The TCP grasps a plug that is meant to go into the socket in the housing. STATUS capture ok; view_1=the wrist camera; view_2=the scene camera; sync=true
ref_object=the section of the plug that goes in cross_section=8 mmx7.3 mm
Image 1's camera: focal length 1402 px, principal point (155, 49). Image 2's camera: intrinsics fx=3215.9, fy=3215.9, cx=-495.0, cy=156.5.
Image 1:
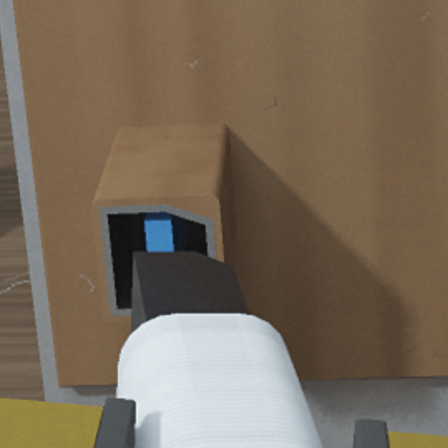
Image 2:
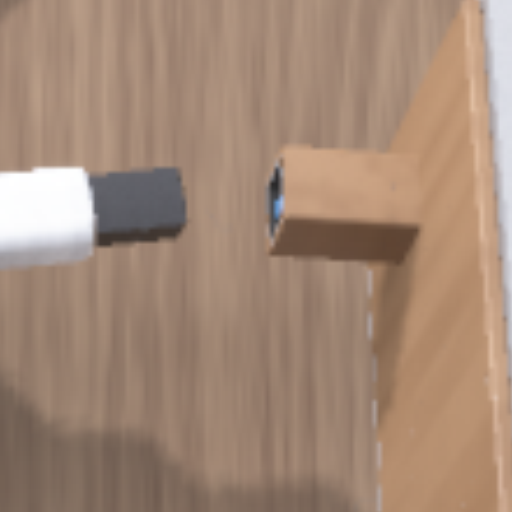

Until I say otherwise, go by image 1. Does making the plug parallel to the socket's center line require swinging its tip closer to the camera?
yes
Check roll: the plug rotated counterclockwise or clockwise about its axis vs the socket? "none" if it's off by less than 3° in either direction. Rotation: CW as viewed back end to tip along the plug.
clockwise
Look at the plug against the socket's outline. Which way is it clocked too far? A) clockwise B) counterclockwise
A
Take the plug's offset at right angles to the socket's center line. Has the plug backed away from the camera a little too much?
No
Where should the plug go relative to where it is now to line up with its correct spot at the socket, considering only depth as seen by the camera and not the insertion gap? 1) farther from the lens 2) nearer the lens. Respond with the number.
1
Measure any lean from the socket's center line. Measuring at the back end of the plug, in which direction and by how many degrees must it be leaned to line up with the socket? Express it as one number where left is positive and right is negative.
+10°
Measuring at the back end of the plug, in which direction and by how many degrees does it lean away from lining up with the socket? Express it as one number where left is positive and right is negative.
-10°
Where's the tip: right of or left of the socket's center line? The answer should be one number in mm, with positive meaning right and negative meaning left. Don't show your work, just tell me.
2
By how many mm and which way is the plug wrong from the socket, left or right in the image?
2 mm right
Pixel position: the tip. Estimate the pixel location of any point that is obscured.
(181, 299)
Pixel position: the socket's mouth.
(160, 260)
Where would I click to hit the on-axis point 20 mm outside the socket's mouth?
(133, 387)
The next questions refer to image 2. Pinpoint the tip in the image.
(178, 204)
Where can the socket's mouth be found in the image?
(275, 200)
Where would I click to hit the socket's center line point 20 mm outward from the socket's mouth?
(117, 190)
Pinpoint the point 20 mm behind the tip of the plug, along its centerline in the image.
(22, 219)
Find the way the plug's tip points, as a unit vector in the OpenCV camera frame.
[0.99, -0.10, 0.05]
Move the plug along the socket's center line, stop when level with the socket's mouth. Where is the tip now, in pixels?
(280, 211)
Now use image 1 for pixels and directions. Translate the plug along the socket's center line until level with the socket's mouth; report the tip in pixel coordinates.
(193, 226)
